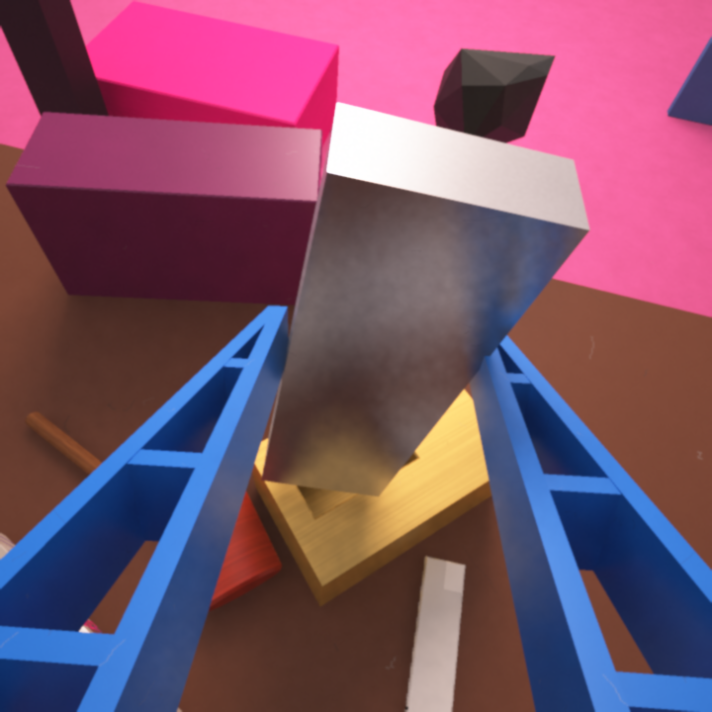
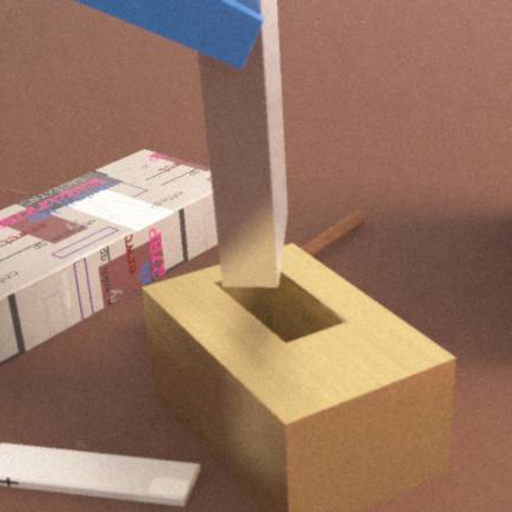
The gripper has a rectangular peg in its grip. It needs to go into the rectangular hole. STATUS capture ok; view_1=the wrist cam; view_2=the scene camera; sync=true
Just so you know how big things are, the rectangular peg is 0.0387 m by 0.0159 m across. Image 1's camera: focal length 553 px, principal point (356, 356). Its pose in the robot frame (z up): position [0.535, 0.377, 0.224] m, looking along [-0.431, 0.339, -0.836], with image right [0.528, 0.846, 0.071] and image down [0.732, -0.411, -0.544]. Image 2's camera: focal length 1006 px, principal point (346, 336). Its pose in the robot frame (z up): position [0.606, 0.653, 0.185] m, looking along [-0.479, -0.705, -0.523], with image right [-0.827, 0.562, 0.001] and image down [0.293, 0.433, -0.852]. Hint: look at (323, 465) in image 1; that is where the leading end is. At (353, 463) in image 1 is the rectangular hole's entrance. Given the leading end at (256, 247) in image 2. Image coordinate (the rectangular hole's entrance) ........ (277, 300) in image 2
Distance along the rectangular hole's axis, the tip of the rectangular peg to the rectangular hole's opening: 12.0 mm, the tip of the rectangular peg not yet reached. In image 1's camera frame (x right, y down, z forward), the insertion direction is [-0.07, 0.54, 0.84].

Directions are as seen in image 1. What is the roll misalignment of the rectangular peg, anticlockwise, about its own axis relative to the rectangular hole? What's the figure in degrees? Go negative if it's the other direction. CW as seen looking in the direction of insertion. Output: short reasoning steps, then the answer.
Across its leading end, its midline runs from (265, 457) to (379, 473)
Matched to the rectangular hole, that would run from (270, 492) to (371, 441)
So it's rolled about 36° clockwise
Answer: -36
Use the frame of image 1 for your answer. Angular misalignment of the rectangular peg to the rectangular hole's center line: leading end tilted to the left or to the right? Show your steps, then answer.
Leading end at (323, 465)
50 mm back along its center line: (355, 395)
If it were straight, that would be at (327, 391)
The difference has a component of 28.1 px to the right
At about 3.9 px/mm, that's 28.1 / 3.9 = 7.2 mm
Its upper end leans asin(7.2 / 50) = 8° that way, so its leading end points to the left
Answer: Left
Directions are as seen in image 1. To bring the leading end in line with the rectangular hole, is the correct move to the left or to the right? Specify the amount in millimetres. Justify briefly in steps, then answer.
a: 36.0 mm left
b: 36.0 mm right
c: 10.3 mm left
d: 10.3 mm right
Leading end at (323, 465), rectangular hole at (353, 463)
Gap along the axis ≈ 12.0 mm
Pushed straight in, it lands at (322, 478)
Its miss has a component of 29.1 px to the left
Scale that way ≈ 2.83 px/mm
Offset = 29.1 / 2.83 = 10.3 mm
Answer: d
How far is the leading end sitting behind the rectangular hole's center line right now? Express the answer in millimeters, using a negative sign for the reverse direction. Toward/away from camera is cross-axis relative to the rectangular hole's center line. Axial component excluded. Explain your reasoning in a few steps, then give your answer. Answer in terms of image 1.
Image 1: leading end at (323, 465), rectangular hole at (353, 463)
Image 2: leading end at (256, 247), rectangular hole at (277, 300)
Let g be the gap along the axis, d the offset away from image 1's camera, and s the offset to the right in image 1
s ≈ -10.3 mm
In image 1 it looks -2.5 mm out along the axis: 0.38 g + 0.92 d + 0.06 s = -2.5
In image 2 it looks 15.9 mm out along the axis: 0.87 g - 0.07 d - 0.49 s = 15.9
Solving: g = 11.9 mm, d = -7.0 mm
Answer: -7.0
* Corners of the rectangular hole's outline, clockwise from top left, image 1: (287, 469), (387, 415), (417, 457), (315, 517)
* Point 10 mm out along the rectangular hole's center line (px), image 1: (355, 452)
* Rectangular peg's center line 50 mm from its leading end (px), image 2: (244, 93)
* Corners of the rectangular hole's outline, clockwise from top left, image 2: (213, 281), (269, 264), (345, 321), (286, 341)
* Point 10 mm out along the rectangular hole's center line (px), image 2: (276, 270)
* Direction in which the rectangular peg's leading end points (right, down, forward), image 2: [0.01, 0.77, 0.64]
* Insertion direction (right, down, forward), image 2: [0.00, 0.85, 0.52]
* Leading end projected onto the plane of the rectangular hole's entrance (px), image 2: (258, 283)
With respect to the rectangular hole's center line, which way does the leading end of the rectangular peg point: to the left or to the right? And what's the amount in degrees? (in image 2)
Right, 1 deg
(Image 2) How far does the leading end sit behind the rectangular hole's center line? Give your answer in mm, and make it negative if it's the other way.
11.2
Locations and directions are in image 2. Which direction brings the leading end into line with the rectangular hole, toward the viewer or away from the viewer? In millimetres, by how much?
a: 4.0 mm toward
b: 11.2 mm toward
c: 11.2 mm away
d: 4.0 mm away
b
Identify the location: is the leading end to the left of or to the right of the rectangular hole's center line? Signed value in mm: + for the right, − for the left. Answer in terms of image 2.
-5.4
